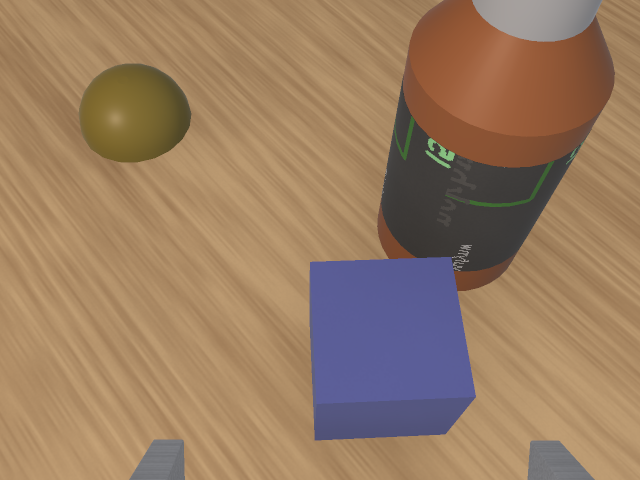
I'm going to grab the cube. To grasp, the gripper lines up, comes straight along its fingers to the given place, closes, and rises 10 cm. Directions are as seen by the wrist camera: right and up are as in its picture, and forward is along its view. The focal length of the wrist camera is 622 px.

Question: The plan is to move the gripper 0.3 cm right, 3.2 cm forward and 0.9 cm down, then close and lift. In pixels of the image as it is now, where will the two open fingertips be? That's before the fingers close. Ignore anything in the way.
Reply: (221, 459) and (499, 460)

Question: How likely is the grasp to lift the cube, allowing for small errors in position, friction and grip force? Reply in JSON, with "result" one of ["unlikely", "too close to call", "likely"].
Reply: {"result": "unlikely"}
